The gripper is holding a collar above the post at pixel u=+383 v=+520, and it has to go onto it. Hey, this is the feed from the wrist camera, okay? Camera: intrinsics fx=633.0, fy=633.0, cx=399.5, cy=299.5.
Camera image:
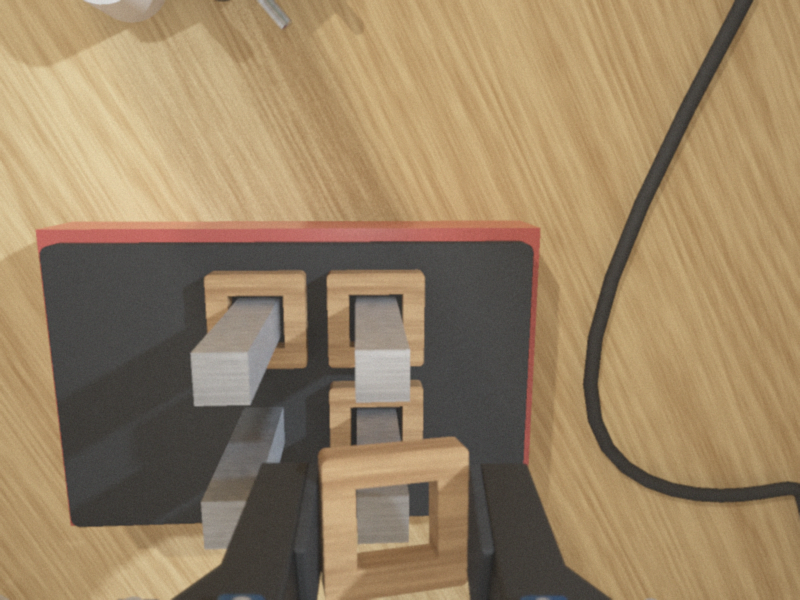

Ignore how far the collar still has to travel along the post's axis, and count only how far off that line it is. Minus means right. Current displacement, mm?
-1.7 mm

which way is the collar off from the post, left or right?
right

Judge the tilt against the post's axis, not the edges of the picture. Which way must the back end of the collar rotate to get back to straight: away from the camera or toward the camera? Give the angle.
Away from the camera, 5°

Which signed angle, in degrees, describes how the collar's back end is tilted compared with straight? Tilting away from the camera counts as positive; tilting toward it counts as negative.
-5°

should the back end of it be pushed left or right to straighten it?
left

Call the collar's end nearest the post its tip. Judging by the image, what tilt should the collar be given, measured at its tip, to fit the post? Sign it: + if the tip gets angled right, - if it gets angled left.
10°

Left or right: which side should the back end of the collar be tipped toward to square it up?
Left

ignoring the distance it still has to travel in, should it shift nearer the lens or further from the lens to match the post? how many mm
further from the lens, 11.9 mm

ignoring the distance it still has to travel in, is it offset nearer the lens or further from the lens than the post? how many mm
nearer the lens, 11.9 mm
